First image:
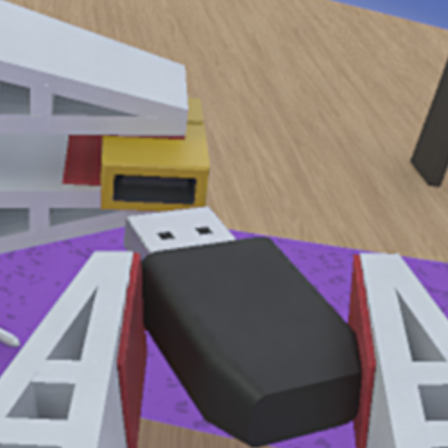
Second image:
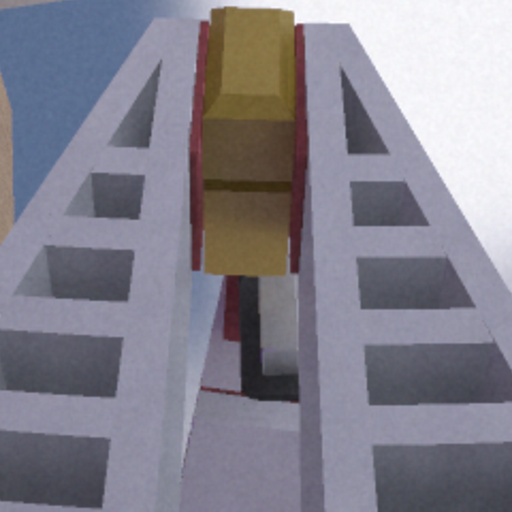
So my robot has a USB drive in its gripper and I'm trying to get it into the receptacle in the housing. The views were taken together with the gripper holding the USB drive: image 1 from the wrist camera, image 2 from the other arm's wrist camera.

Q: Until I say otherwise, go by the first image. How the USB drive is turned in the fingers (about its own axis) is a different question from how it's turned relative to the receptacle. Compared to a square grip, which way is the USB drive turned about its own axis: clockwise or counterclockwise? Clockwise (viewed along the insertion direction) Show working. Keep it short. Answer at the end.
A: Across its leading end, its midline runs from [123, 230] to [207, 220]
Square in the fingers, that would run from [123, 236] to [207, 214]
So it's rolled about 9° clockwise
Answer: clockwise
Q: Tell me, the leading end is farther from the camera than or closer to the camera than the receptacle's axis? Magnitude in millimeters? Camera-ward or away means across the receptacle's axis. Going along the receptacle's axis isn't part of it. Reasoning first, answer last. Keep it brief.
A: The first image: leading end at [166, 225], receptacle at [154, 189]
The second image: leading end at [278, 301], receptacle at [246, 220]
Let g be the gap along the axis, d the offset away from the first image's camera, and s the offset to the right in the first image
s ≈ 1.3 mm
In the first image it looks 4.8 mm out along the axis: 0.53 g + 0.85 d - 0.01 s = 4.8
In the second image it looks 9.4 mm out along the axis: 0.66 g - 0.09 d - 0.74 s = 9.4
Solving: g = 15.2 mm, d = -3.8 mm
Answer: closer, 3.8 mm
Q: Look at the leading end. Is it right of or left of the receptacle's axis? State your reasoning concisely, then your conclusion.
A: Leading end at [166, 225], receptacle at [154, 189]
Gap along the axis ≈ 15.1 mm
Pushed straight in, it lands at [162, 166]
Its miss has a component of 9.1 px right
Scale that way ≈ 6.83 px/mm
Offset = 9.1 / 6.83 = 1.3 mm
Answer: right
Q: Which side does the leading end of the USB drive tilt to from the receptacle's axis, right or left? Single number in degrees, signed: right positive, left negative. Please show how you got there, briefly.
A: Leading end at [166, 225]
30 mm back along its center line: [271, 364]
If it were straight, that would be at [177, 381]
The difference has a component of 95.9 px right
At about 9.2 px/mm, that's 95.9 / 9.2 = 10.4 mm
Its tail end leans asin(10.4 / 30) = 20° that way, so its leading end points left
Answer: -20
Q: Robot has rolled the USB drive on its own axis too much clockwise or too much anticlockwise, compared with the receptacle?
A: clockwise
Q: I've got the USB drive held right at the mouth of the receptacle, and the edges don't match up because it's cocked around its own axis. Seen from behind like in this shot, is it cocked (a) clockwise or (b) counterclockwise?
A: a
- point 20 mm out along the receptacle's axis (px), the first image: [158, 271]
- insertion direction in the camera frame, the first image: [-0.16, -0.49, 0.86]
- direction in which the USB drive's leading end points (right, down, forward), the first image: [-0.49, -0.44, 0.75]
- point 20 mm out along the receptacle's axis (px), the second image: [243, 331]
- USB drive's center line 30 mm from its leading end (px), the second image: [279, 364]
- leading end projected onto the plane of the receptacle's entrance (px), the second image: [283, 215]
